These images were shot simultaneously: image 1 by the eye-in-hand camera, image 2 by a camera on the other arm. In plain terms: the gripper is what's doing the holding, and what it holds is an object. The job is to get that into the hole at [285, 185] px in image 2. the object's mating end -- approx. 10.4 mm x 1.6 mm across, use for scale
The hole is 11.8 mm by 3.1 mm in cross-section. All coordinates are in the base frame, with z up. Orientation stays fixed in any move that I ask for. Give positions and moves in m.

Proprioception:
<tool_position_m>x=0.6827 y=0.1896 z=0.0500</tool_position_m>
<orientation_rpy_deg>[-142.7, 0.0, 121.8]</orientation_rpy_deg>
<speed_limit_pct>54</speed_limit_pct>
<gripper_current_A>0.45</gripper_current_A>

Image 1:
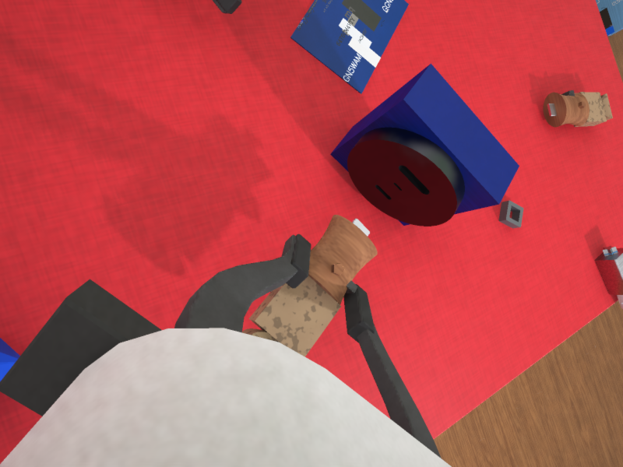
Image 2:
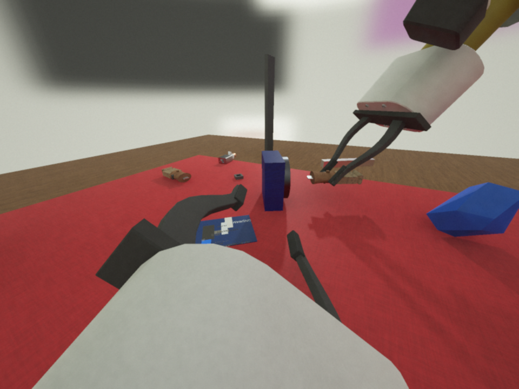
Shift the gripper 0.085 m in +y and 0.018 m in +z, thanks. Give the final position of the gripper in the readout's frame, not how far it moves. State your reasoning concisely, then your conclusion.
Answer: Now at x=0.6827 y=0.1896 z=0.0500
Move by x=0.0000 y=0.0850 z=0.0180
x: 0.6827 + 0.0000 = 0.6827
y: 0.1896 + 0.0850 = 0.2746
z: 0.0500 + 0.0180 = 0.0680
Answer: x=0.6827 y=0.2746 z=0.0680
